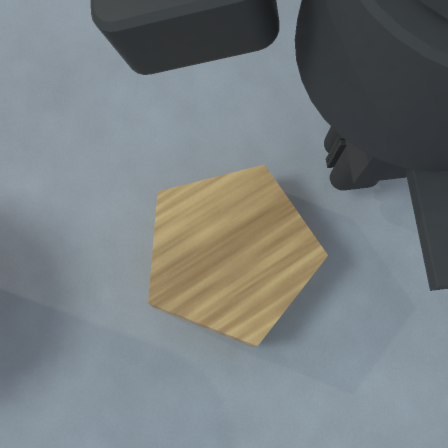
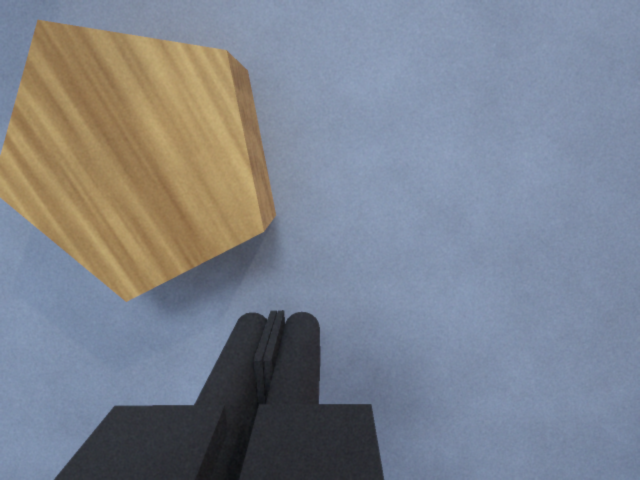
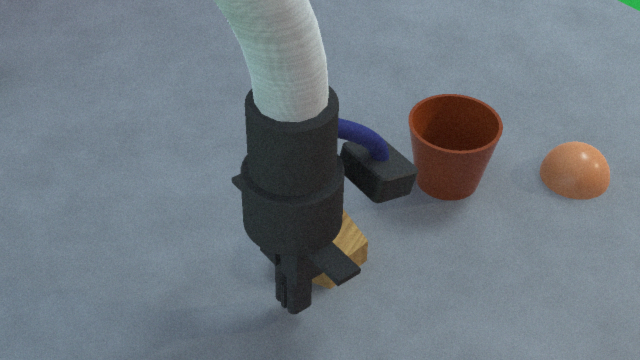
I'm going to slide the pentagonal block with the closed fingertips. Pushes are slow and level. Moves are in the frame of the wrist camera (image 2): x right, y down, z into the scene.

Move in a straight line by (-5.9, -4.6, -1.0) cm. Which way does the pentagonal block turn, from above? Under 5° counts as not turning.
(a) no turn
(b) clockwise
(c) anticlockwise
b

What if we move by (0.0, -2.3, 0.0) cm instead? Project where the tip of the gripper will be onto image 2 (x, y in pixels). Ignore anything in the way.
(279, 271)
